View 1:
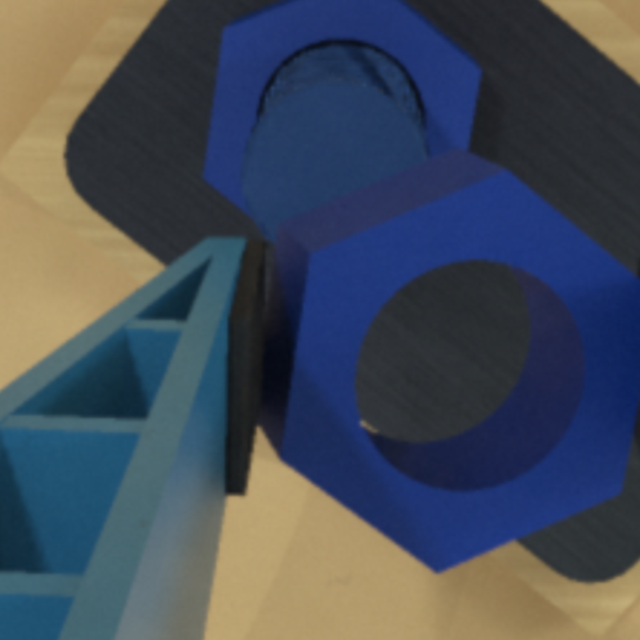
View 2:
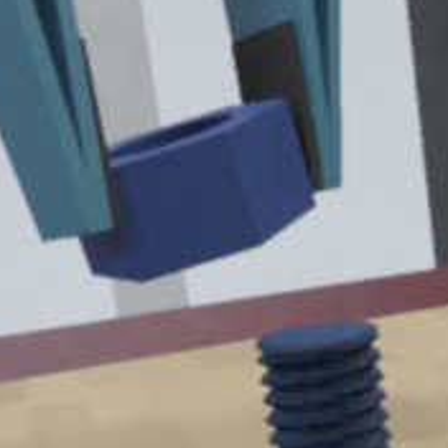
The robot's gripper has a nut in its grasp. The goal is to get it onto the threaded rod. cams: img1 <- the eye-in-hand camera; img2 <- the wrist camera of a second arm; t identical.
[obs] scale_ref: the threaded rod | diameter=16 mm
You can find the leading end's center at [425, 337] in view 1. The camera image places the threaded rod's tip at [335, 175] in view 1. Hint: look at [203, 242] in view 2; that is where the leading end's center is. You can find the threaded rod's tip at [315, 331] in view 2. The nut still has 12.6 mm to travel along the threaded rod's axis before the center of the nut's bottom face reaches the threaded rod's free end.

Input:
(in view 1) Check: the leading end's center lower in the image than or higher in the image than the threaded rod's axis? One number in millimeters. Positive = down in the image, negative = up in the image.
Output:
10.7
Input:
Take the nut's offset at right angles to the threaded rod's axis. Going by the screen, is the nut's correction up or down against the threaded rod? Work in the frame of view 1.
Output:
The correction is up on the screen.
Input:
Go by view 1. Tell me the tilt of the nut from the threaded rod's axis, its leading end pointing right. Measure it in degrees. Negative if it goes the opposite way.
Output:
-12.0
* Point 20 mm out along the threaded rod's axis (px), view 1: [331, 214]
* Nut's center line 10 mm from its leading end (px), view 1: [458, 366]
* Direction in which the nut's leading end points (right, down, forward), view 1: [-0.19, -0.27, 0.94]
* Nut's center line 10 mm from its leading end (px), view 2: [178, 165]
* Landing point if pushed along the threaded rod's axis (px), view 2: [218, 341]
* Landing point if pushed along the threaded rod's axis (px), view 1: [421, 303]
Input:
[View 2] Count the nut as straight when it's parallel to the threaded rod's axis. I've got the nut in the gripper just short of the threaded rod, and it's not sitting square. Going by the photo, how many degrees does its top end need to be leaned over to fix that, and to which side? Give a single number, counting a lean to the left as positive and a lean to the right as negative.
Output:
-9.2°
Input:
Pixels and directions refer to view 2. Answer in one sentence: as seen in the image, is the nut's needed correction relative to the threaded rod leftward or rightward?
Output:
Its needed correction is rightward.
